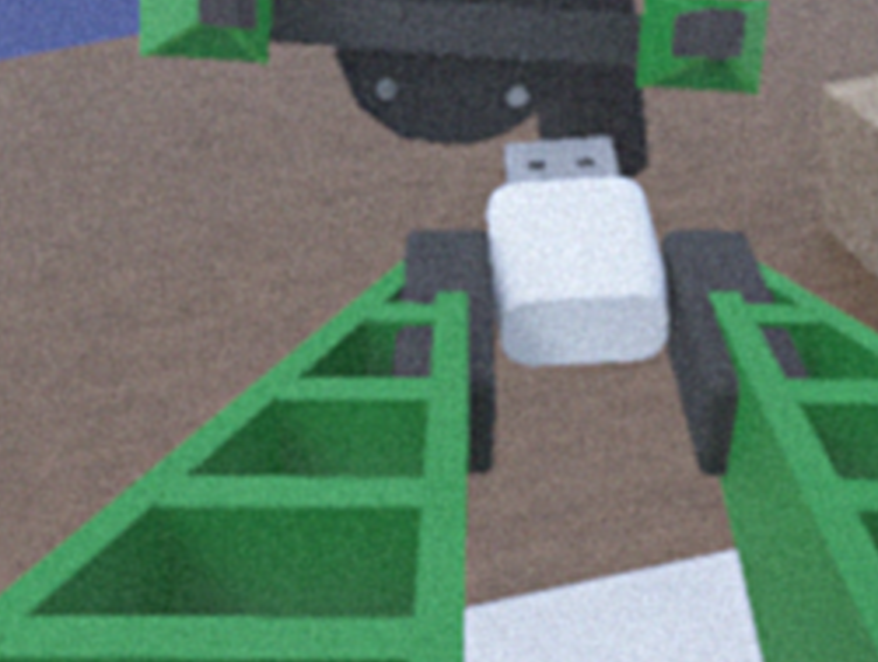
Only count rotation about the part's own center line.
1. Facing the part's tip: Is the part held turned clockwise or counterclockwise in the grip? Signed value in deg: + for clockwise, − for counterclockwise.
4
